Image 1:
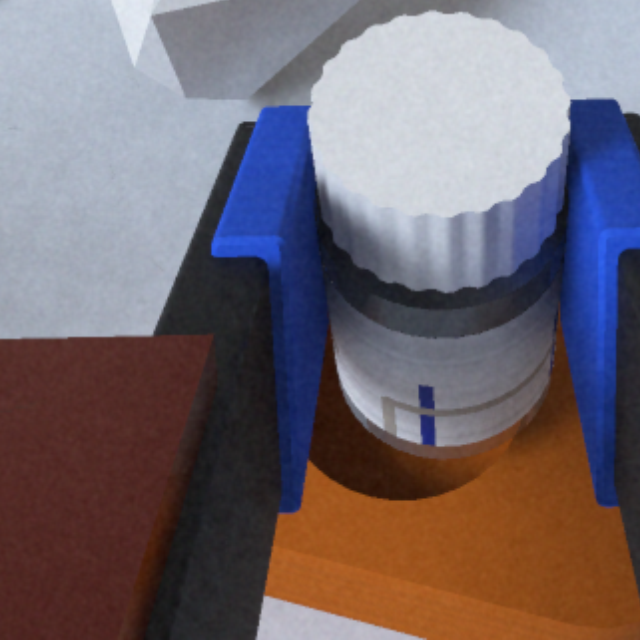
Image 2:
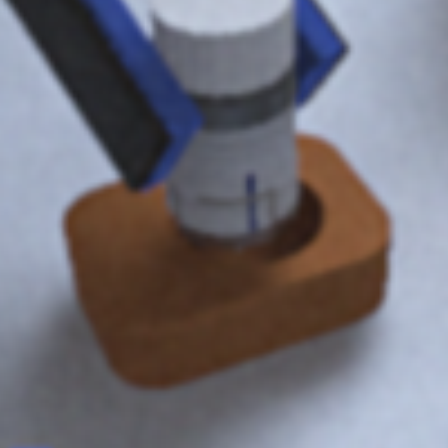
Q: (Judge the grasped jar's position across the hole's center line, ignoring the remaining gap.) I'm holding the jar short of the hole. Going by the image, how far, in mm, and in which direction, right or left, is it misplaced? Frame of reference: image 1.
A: 4.8 mm, right
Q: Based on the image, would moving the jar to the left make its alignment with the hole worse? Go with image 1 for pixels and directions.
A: No
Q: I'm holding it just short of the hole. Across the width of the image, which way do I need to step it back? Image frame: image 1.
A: To the left.
